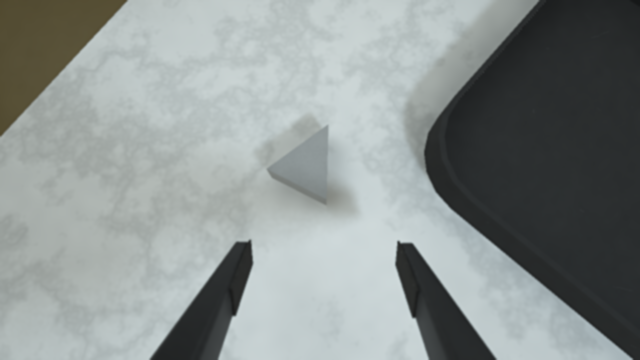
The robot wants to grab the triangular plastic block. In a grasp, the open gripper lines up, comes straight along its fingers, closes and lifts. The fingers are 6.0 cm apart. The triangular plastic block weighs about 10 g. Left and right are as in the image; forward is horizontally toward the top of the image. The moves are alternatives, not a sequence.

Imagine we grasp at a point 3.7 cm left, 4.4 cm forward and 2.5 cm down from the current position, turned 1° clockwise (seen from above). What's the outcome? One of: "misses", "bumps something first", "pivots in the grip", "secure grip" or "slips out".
bumps something first

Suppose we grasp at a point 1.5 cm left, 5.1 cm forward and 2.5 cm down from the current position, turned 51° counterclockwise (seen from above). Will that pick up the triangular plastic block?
Yes

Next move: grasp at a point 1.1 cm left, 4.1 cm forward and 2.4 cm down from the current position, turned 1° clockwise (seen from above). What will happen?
It's held firmly, and lifts cleanly.

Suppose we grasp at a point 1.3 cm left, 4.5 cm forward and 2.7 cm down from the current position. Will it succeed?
Yes.

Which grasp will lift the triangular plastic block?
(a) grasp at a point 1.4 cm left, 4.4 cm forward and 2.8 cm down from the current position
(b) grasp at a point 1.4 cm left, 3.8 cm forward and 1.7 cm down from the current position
(a)

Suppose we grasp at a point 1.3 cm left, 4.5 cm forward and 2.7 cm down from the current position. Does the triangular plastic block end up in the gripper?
Yes.

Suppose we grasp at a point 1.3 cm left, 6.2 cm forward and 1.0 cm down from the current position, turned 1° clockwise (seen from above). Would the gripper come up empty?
Yes.

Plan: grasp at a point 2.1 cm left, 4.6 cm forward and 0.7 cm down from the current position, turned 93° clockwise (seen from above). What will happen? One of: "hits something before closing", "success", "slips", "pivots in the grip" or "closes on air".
closes on air

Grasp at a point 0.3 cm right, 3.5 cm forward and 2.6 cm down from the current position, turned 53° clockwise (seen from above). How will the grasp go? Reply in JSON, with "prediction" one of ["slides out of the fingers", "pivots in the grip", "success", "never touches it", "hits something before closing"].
{"prediction": "success"}
